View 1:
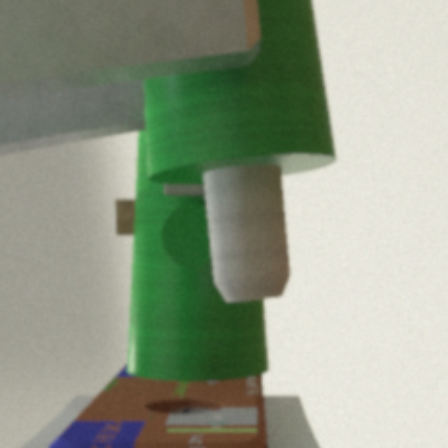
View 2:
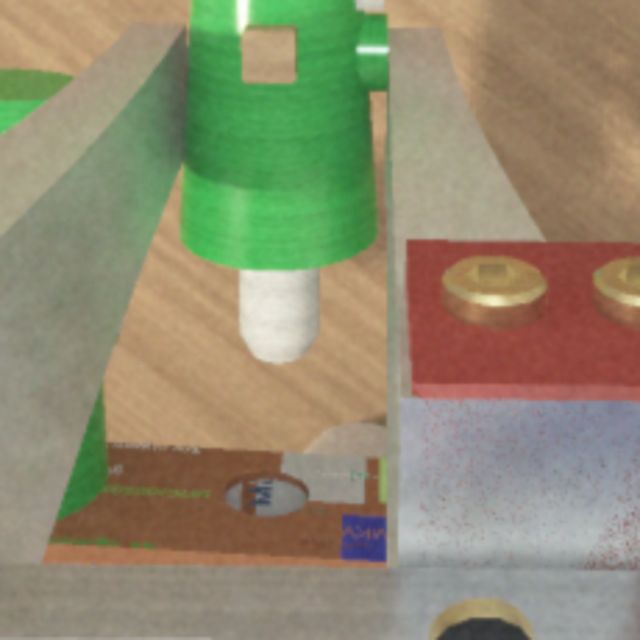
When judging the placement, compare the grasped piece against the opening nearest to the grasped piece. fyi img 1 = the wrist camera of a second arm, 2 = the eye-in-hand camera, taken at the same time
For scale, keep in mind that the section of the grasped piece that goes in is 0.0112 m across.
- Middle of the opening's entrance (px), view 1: (184, 405)
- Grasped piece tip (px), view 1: (254, 299)
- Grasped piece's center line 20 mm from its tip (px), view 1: (241, 159)
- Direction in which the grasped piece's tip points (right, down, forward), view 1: [0.10, 0.98, 0.17]
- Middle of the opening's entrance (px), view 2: (266, 491)
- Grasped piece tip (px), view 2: (280, 347)
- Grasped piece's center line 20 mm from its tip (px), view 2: (279, 216)
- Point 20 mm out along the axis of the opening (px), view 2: (274, 352)
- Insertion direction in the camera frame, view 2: [-0.07, 0.98, 0.19]
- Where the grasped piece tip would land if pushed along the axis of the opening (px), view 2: (274, 452)
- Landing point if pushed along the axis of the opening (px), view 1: (254, 406)
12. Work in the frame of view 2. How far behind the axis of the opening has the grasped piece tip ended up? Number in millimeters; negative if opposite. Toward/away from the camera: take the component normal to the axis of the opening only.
10.5
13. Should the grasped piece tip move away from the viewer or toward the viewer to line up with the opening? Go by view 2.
Toward
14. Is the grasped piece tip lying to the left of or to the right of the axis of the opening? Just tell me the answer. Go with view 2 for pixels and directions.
Right
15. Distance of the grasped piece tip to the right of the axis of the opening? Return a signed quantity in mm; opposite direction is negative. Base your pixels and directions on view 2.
0.8
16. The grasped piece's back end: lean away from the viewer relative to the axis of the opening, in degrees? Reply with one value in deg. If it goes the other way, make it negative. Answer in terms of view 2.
-5
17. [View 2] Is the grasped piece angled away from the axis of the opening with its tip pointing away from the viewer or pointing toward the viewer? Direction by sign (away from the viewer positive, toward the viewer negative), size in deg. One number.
5
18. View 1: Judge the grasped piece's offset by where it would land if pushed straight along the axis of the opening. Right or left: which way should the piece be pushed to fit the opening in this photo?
It should be pushed to the left.
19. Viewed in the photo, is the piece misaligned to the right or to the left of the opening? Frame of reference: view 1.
Right
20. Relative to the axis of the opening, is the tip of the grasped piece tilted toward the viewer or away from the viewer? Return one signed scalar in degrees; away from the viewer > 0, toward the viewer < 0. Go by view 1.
-3
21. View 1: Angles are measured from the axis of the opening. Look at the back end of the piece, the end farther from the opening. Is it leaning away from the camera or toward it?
Away
